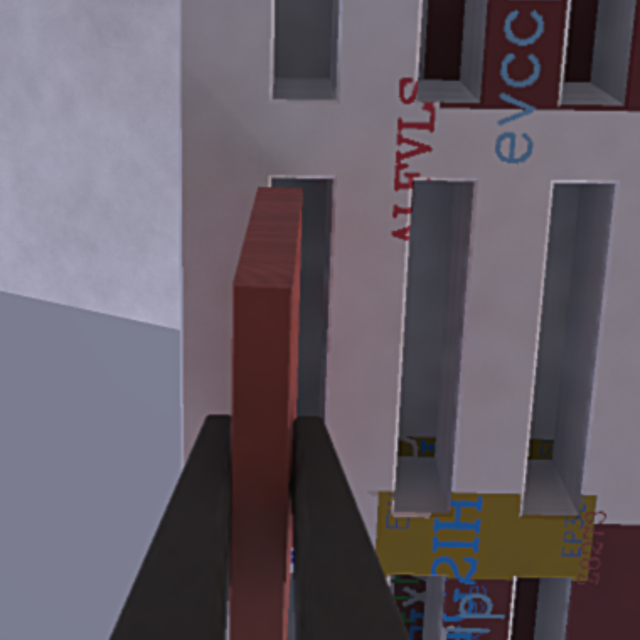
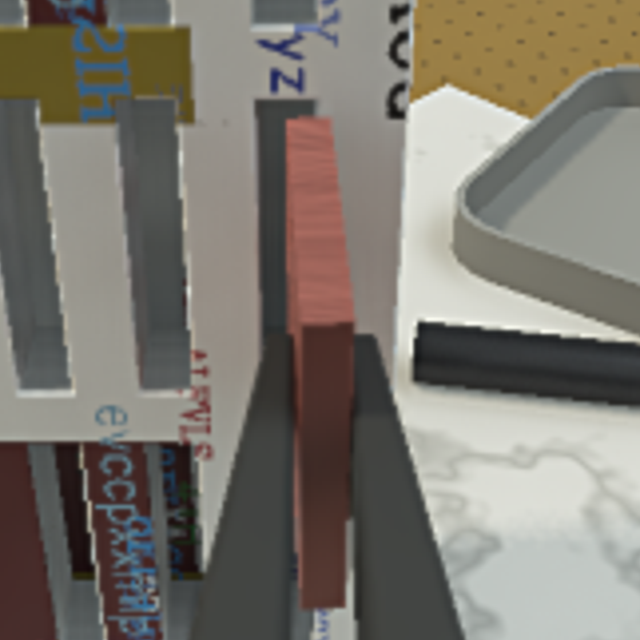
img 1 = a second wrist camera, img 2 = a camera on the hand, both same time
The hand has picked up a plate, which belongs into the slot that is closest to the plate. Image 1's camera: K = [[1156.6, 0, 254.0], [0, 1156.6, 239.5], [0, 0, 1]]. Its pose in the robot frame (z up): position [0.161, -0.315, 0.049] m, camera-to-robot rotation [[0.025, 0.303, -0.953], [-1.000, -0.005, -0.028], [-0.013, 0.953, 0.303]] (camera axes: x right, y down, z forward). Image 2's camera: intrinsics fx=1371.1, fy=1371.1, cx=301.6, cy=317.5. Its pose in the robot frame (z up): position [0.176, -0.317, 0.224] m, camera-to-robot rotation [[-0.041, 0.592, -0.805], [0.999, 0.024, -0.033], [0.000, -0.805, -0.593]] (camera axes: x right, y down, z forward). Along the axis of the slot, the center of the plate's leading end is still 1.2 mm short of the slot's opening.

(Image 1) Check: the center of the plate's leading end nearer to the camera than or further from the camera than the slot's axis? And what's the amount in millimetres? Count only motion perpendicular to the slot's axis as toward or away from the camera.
0 mm

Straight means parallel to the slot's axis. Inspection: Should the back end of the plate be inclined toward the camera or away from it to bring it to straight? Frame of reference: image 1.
The back end should be inclined 2° away from the camera.

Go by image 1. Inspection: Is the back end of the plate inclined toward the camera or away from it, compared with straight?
The back end is inclined 2° toward the camera.

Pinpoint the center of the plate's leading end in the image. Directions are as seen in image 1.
[276, 355]

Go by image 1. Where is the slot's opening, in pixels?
[297, 353]

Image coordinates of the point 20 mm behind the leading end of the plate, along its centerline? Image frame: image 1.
[269, 414]

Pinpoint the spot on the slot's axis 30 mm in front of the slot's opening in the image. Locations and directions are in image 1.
[302, 455]

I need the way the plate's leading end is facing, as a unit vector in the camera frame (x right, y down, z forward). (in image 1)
[0.06, -0.26, 0.96]

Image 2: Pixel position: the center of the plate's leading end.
[307, 263]

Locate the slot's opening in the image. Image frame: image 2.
[287, 258]

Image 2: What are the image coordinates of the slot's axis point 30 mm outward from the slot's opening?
[285, 389]

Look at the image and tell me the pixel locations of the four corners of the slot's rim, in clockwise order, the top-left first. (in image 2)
[254, 101], [316, 101], [314, 393], [261, 393]

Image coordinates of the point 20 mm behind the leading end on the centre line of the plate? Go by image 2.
[315, 352]

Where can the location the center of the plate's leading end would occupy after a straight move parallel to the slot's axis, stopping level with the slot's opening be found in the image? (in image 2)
[307, 258]

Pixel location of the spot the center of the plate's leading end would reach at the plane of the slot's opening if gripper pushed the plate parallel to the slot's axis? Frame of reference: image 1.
[276, 352]
